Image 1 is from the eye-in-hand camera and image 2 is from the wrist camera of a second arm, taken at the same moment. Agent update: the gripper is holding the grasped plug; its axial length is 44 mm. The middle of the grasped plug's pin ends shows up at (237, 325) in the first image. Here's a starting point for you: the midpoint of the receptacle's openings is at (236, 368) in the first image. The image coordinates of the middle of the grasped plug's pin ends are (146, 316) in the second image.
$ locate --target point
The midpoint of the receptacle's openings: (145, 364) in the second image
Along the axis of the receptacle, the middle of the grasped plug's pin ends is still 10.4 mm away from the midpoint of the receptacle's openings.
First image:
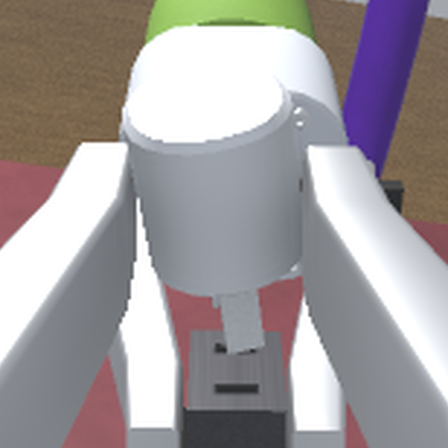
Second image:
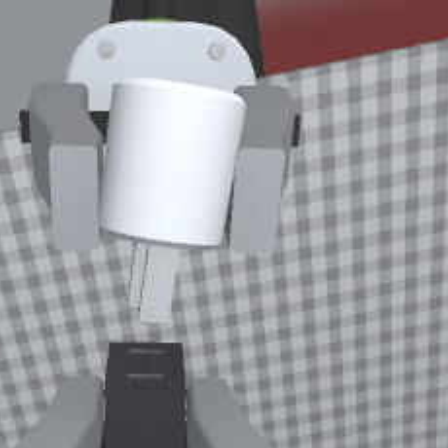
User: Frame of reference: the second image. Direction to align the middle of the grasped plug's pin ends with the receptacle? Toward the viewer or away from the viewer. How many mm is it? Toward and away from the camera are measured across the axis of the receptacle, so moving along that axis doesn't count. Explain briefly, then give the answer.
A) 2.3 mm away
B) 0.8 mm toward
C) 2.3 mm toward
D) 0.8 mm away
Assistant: The second image: leading end at (146, 316), receptacle at (145, 364)
The first image: leading end at (237, 325), receptacle at (236, 368)
Let g be the gap along the axis, d the offset away from the second image's camera, and s the offset to the right in the second image
s ≈ 0.0 mm
In the second image it looks 10.4 mm out along the axis: 0.9 g + 0.43 d = 10.4
In the first image it looks 7.3 mm out along the axis: 0.82 g - 0.57 d - 0.01 s = 7.3
Solving: g = 10.5 mm, d = 2.3 mm
Answer: C
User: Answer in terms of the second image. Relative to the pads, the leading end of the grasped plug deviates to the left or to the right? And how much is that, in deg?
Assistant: 8° left
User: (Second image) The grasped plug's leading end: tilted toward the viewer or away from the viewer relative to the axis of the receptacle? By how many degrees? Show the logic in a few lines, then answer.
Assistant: If it were straight, the grasped plug would be seen about 69° from end-on
It's seen about 77° from end-on
Its tail end leans 77 - 69 = 8° away from the viewer, so its leading end points toward the viewer
Answer: 8° toward
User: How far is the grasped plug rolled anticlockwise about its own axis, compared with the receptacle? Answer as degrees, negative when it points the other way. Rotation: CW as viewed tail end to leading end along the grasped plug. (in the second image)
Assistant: 11
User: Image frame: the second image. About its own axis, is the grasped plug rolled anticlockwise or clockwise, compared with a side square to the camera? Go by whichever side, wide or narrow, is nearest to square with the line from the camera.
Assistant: Anticlockwise
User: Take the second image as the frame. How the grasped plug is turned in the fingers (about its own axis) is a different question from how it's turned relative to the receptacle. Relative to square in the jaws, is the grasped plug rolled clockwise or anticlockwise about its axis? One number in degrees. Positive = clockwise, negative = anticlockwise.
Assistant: -12
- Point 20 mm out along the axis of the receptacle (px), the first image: (238, 271)
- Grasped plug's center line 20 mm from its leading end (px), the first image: (224, 232)
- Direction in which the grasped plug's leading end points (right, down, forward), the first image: [0.12, 0.80, 0.59]
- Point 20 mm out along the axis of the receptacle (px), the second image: (146, 276)
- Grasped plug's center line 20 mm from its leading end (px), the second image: (160, 220)
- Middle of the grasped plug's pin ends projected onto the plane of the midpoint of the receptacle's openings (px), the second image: (145, 360)
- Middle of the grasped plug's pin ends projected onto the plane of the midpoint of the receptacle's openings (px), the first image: (236, 375)
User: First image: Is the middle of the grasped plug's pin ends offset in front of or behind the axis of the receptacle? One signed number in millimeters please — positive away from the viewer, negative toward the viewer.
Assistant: -2.2
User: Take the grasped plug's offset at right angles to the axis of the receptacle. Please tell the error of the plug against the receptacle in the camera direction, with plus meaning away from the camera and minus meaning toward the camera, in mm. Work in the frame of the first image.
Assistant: -2.2 mm
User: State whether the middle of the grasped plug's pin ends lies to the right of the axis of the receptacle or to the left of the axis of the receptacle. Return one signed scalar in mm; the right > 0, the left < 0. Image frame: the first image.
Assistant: 0.1
